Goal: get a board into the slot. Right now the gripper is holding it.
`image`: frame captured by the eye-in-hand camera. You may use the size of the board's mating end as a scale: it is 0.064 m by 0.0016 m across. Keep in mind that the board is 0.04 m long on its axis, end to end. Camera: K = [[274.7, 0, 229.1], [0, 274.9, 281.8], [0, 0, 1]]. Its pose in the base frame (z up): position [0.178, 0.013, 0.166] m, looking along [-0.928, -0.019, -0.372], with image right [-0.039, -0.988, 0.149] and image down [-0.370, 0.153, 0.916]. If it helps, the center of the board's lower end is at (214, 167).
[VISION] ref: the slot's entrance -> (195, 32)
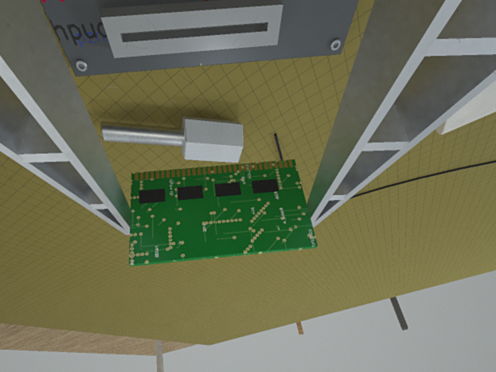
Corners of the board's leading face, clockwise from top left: (134, 172), (291, 159), (290, 162), (135, 175)

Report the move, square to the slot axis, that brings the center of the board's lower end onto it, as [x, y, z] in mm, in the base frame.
[11.2, -1.5, 0.0]
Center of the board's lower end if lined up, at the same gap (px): (215, 142)

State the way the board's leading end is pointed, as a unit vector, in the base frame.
[0.00, -0.04, -1.00]
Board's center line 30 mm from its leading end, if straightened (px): (225, 231)

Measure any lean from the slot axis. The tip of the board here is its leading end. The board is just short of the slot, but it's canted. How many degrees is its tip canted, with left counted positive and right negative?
-2°

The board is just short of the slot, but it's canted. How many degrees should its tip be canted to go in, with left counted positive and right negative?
+2°

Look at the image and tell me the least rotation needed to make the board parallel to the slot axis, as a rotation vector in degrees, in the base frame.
[2, 0, 0]

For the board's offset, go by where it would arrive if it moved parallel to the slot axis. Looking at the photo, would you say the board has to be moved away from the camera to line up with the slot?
No
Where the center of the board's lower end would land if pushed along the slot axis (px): (196, 60)
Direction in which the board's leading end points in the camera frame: [-0.11, -0.92, 0.37]
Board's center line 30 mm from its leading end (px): (222, 232)

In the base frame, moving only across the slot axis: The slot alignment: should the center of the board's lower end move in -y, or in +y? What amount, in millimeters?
-y, 1.5 mm

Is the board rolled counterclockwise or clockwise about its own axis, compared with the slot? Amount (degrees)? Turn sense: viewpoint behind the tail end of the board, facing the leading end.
0 degrees
